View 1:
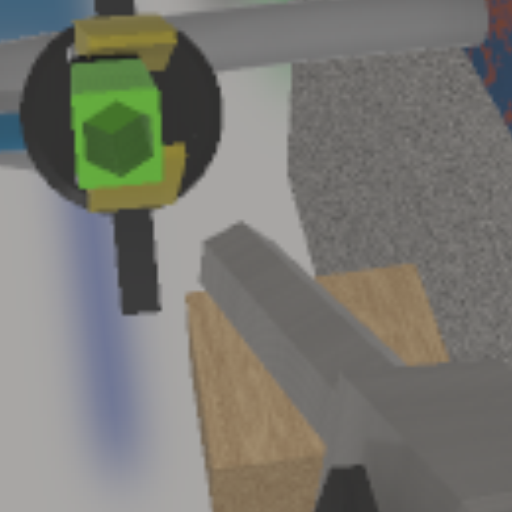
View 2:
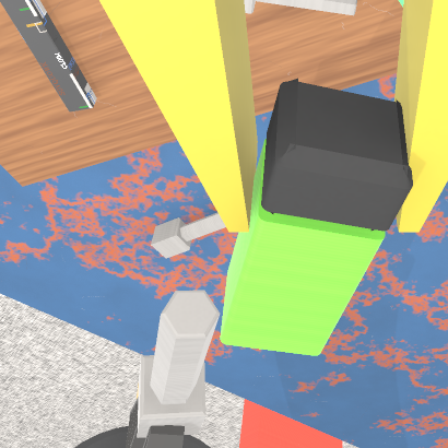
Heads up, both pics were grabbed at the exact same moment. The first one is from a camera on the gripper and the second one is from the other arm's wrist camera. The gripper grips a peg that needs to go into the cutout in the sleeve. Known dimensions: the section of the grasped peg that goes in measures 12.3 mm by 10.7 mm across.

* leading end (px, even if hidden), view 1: (234, 259)
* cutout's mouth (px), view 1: (118, 139)
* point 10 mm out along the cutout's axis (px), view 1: (122, 154)
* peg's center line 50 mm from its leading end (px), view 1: (395, 433)
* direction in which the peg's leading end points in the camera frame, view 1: [-0.28, -0.24, 0.93]
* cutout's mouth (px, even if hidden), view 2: (272, 311)
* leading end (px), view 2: (191, 312)
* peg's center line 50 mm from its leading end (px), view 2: (173, 383)
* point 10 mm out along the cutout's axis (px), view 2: (261, 339)
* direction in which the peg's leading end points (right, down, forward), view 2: [0.25, -0.52, -0.82]
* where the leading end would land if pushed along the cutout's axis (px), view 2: (209, 232)
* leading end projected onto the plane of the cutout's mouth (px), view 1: (205, 201)

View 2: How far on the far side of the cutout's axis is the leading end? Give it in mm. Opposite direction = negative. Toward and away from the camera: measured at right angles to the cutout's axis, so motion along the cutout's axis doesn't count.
12.1

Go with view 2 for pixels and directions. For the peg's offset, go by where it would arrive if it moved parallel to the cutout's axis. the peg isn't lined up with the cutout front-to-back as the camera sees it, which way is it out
back, away from the camera

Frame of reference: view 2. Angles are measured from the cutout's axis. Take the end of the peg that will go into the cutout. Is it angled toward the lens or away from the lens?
Toward the lens

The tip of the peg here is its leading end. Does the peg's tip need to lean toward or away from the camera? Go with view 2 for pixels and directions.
It needs to lean away from the camera.

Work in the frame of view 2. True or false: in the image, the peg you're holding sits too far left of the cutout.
True

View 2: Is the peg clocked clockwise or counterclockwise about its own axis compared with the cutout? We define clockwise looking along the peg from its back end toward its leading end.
clockwise

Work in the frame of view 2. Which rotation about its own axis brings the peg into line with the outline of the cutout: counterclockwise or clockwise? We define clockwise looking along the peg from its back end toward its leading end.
counterclockwise

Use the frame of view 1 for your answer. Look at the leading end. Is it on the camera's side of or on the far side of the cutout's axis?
far side

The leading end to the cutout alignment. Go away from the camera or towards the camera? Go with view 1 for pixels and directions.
towards
